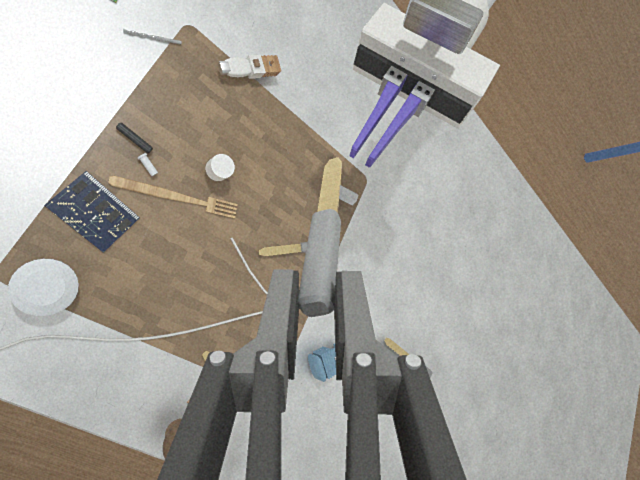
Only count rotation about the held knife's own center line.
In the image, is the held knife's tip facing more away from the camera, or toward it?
Away
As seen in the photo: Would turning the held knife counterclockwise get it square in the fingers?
No
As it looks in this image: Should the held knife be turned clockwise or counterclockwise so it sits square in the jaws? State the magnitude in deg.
Clockwise, 22°
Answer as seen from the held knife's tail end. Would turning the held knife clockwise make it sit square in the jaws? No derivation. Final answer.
Yes
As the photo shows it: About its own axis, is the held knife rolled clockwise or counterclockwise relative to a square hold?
Counterclockwise
